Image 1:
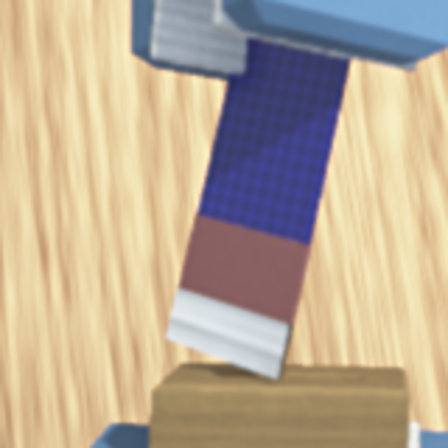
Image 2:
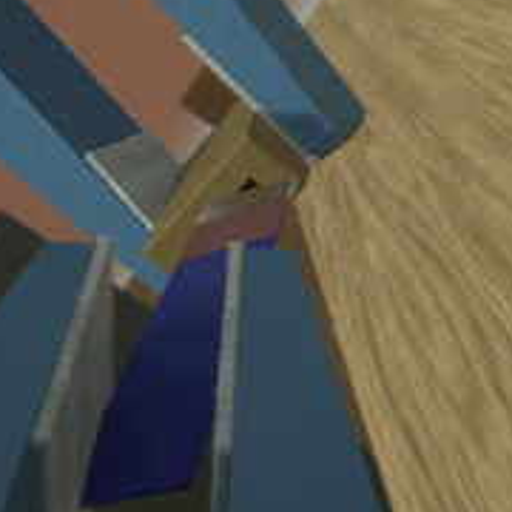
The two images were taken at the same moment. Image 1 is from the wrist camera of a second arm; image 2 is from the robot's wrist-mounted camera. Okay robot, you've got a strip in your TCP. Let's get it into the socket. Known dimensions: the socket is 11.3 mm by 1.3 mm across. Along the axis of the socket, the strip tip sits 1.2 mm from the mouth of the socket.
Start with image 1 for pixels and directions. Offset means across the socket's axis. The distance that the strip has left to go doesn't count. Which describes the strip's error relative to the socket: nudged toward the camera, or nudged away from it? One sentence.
It's nudged away from the camera.

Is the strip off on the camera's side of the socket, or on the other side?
the other side

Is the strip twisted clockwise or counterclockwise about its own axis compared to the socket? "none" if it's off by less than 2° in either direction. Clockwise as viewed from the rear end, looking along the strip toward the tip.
Clockwise

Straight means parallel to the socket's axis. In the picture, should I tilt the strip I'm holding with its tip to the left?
No

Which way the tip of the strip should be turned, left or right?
It should be turned to the right.

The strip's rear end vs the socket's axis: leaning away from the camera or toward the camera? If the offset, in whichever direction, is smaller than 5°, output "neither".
neither

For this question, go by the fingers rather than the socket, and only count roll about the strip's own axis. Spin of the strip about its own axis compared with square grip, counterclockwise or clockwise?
Counterclockwise
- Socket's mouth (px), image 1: (286, 374)
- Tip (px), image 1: (222, 357)
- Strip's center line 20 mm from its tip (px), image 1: (280, 104)
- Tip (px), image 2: (251, 192)
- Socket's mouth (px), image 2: (223, 220)
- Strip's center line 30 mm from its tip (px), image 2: (157, 413)
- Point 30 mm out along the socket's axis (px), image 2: (170, 404)
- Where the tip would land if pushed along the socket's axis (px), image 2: (252, 188)
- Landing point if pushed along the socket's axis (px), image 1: (221, 373)
